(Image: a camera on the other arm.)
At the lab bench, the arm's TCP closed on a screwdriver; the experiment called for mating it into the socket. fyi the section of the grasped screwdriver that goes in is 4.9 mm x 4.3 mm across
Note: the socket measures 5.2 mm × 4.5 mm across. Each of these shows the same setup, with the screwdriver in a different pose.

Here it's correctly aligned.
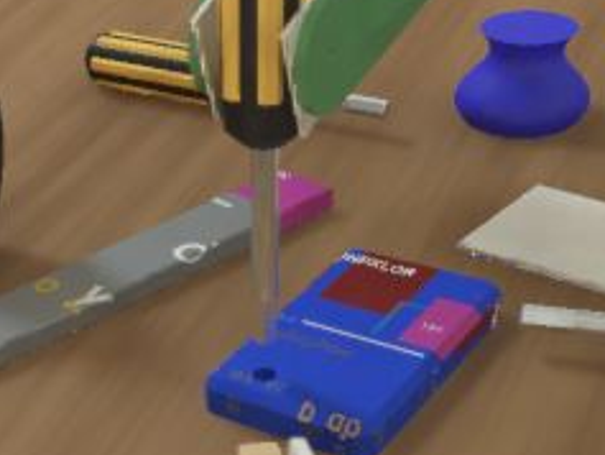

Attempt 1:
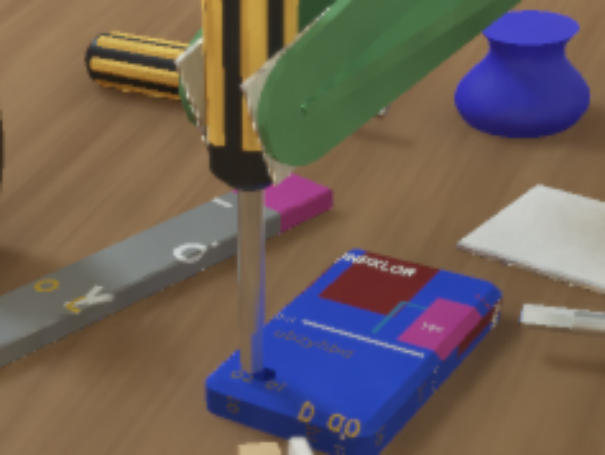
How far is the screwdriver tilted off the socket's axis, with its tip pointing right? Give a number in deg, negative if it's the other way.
0
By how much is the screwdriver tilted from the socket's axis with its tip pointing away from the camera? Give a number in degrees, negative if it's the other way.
3
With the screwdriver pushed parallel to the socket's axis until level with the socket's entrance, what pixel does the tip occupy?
(251,374)
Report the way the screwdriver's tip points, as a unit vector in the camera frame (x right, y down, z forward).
[0.12, 0.78, 0.61]
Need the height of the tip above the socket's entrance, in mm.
1.7

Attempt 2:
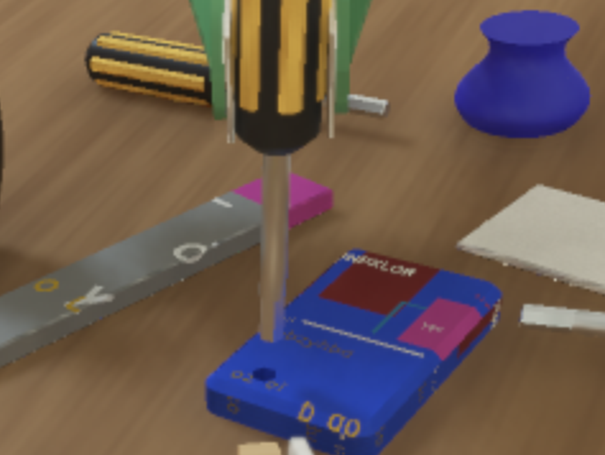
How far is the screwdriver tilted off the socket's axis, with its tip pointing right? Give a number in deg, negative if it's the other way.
-1
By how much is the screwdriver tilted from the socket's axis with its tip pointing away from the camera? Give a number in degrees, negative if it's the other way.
5
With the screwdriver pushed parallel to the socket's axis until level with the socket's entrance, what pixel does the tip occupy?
(271,376)
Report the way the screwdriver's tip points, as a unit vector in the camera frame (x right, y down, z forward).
[0.10, 0.77, 0.63]
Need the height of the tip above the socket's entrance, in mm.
9.4

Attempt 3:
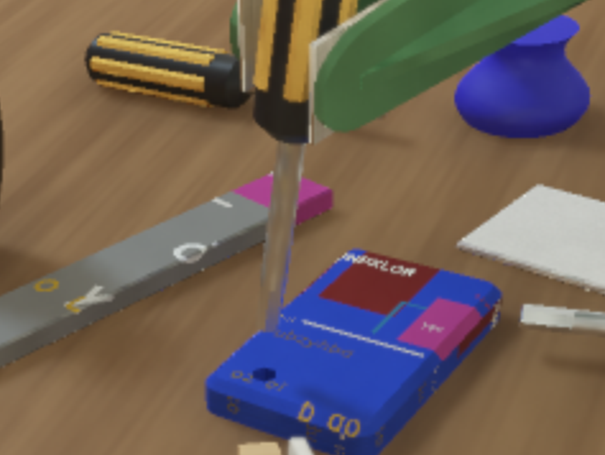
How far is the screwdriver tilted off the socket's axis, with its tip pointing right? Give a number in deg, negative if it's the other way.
-6
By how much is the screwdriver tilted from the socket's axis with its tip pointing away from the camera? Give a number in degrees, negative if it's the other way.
4
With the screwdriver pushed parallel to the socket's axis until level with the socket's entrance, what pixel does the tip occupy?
(267,371)
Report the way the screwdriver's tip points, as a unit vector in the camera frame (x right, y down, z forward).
[0.01, 0.77, 0.63]
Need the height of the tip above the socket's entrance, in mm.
10.5

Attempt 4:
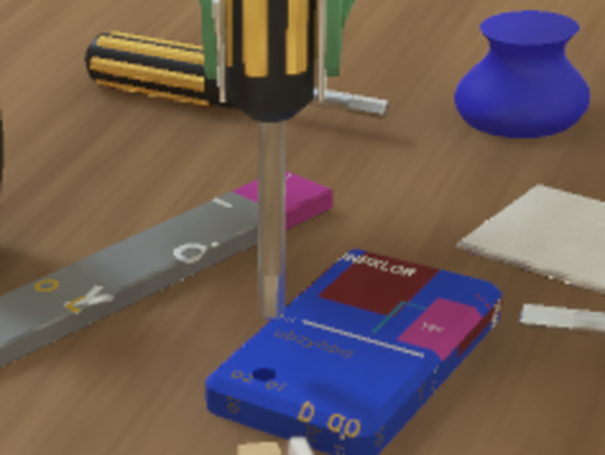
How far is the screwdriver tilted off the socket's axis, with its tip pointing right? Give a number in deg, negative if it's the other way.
0
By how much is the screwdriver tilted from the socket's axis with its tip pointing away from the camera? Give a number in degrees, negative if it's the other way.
0
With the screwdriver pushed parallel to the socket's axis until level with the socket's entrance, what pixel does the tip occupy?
(270,364)
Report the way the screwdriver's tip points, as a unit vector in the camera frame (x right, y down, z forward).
[0.11, 0.82, 0.57]
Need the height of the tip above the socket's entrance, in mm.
11.7

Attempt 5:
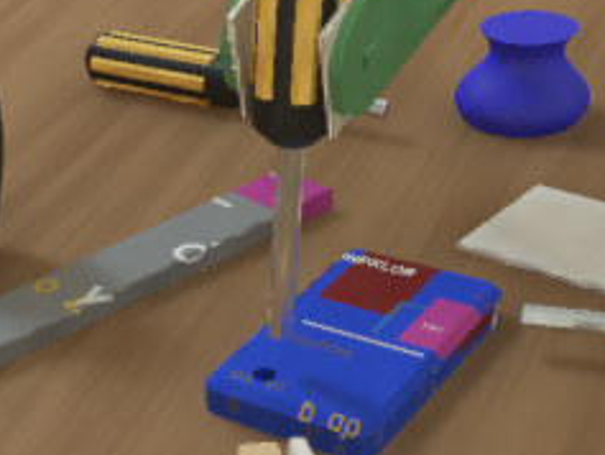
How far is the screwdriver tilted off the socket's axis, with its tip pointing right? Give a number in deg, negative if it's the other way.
-3
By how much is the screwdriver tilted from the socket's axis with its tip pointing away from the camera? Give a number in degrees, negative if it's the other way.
1
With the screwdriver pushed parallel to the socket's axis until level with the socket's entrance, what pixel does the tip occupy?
(279,367)
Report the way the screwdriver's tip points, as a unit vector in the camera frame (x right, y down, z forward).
[0.07, 0.80, 0.59]
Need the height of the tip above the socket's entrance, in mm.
7.7

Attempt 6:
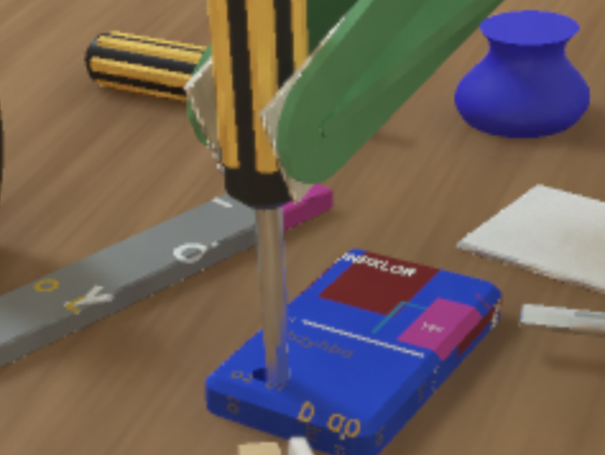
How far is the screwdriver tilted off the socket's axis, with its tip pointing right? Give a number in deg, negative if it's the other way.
3
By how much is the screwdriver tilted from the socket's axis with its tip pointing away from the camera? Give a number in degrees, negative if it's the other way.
6
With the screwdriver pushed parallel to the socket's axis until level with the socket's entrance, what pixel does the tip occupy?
(278,379)
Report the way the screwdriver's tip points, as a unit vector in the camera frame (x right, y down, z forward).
[0.17, 0.75, 0.64]
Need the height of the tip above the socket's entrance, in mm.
0.4

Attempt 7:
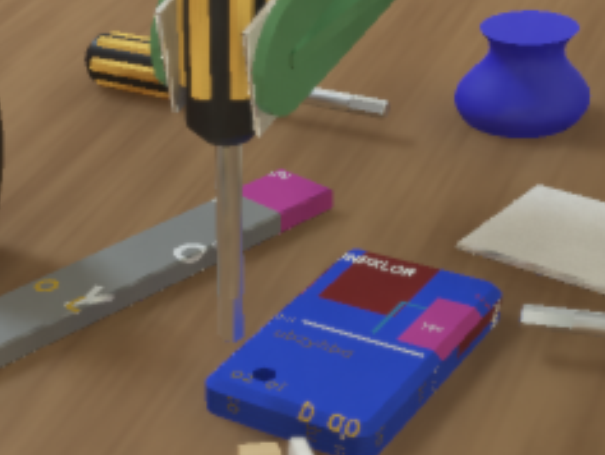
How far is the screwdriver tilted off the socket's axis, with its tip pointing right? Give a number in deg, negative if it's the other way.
0
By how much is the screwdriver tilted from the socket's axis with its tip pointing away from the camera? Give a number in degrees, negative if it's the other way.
0
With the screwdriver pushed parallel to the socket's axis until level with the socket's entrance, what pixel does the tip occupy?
(231,380)
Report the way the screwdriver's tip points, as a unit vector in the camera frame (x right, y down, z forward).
[0.11, 0.82, 0.57]
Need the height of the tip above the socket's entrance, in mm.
10.2
